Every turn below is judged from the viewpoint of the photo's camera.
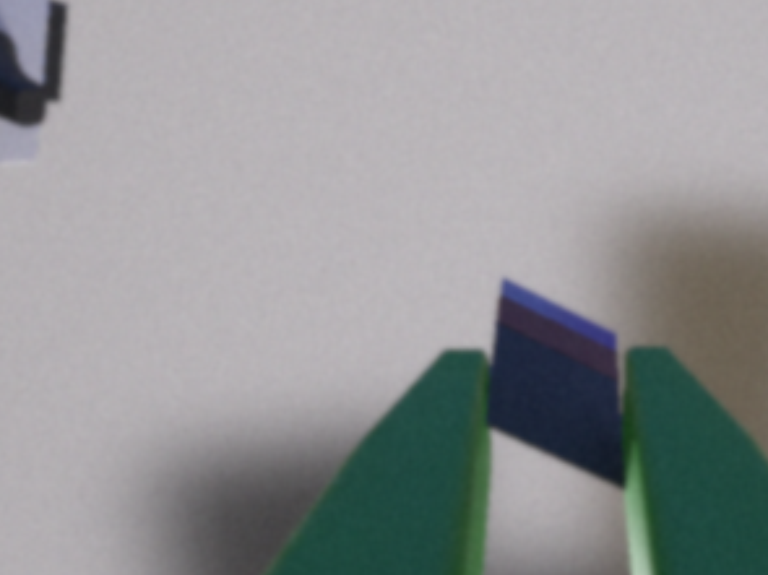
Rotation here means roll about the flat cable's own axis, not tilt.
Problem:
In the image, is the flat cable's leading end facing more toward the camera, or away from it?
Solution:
Away

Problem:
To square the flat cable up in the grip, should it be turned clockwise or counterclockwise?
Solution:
Counterclockwise
